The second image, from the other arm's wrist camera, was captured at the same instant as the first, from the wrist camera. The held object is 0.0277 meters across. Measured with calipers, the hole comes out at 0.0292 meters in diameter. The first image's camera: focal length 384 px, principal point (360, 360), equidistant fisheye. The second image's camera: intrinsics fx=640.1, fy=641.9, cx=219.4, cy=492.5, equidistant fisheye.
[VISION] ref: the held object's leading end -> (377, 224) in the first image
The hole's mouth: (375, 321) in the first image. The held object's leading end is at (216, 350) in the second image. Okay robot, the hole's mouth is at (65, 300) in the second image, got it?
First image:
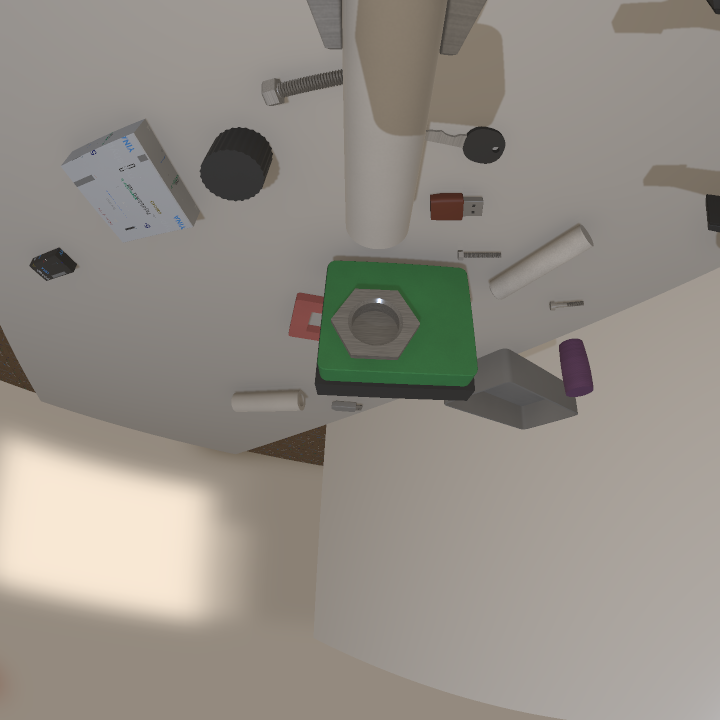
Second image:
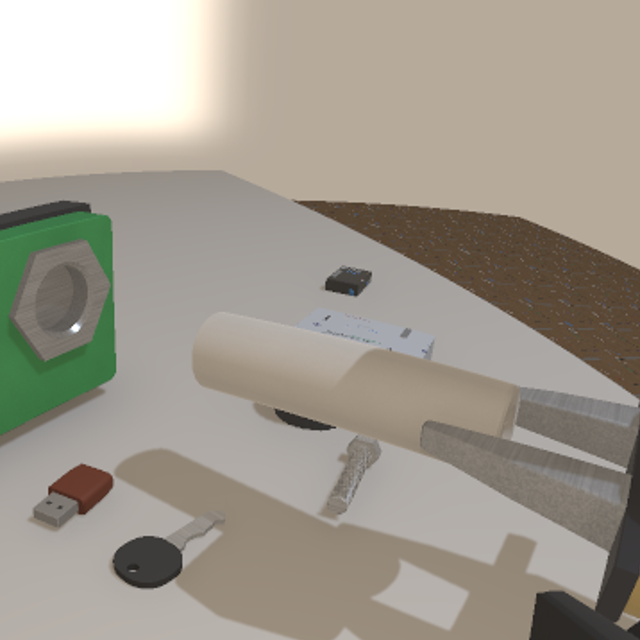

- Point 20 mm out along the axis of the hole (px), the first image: (377, 302)
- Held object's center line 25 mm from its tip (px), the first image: (380, 183)
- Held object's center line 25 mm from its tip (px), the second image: (276, 365)
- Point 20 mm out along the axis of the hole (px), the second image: (98, 309)
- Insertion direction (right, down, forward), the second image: [-0.80, -0.37, 0.47]
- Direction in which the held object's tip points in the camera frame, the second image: [-0.80, -0.32, 0.51]
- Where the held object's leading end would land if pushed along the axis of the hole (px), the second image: (71, 305)
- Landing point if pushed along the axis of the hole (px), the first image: (370, 316)

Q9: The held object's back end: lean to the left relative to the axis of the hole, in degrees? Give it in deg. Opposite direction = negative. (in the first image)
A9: 0

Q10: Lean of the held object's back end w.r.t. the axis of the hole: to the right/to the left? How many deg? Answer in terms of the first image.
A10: 0°

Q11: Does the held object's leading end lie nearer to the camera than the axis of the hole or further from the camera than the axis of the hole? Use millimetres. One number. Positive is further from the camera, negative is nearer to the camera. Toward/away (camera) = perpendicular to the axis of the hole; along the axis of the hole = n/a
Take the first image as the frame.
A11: 3.2

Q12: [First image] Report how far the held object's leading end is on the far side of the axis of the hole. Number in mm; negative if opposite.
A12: 3.2

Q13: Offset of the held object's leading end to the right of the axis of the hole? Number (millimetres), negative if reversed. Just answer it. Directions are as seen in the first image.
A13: -3.1

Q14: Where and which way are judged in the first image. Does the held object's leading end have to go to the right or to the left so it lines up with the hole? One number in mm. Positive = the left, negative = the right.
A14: -3.1

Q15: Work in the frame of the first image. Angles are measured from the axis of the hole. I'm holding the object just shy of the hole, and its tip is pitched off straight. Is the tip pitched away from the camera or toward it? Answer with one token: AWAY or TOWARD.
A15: AWAY
